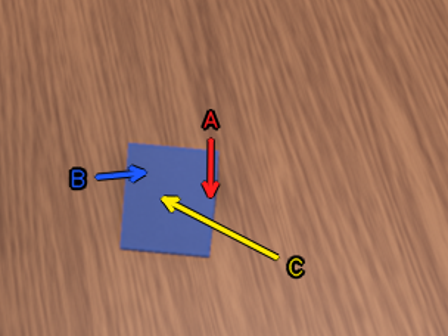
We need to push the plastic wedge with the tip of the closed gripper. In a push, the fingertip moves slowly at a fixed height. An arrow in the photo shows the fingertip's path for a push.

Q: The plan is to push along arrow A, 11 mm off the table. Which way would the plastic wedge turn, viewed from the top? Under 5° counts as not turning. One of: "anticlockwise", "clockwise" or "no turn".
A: clockwise
